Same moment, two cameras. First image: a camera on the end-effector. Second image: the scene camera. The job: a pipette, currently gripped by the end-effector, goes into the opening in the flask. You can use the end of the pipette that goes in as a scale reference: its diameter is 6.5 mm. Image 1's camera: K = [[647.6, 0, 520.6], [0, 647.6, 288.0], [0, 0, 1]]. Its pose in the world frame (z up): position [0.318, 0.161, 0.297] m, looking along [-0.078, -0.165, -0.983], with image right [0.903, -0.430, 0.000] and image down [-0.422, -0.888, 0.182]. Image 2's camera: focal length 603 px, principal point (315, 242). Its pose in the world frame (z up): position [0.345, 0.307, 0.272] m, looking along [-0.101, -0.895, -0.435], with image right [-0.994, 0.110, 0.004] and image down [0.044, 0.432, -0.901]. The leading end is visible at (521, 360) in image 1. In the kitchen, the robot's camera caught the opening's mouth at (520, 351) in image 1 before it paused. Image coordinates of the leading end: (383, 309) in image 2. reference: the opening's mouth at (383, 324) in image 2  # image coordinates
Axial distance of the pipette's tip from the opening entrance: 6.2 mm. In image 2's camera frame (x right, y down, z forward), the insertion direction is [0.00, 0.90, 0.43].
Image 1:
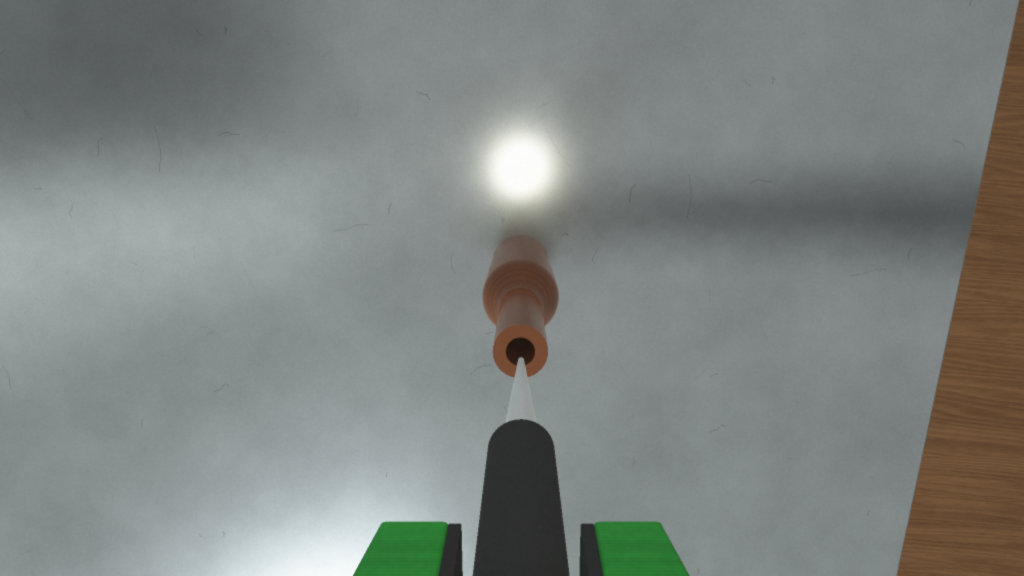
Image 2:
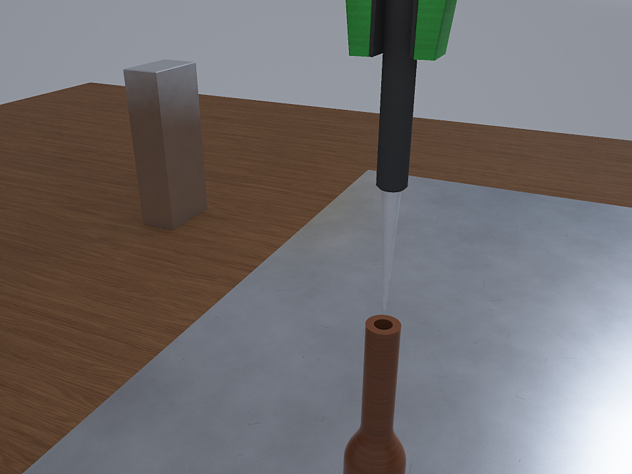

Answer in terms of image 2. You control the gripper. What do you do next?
It's lined up and straight, so push it straight in.
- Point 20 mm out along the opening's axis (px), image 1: (520, 378)
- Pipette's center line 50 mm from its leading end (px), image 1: (521, 454)
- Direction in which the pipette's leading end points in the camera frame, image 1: [0.00, -0.18, 0.98]
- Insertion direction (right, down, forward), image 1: [0.00, -0.18, 0.98]
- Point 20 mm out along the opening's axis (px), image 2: (386, 277)
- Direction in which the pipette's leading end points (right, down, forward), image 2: [0.00, 0.90, 0.43]
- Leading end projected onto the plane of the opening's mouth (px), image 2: (383, 324)
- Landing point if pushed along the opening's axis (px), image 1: (521, 352)
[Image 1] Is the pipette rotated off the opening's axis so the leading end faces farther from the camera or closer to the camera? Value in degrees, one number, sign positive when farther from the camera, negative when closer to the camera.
0
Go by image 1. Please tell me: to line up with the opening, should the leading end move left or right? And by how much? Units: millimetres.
Left, 0.2 mm
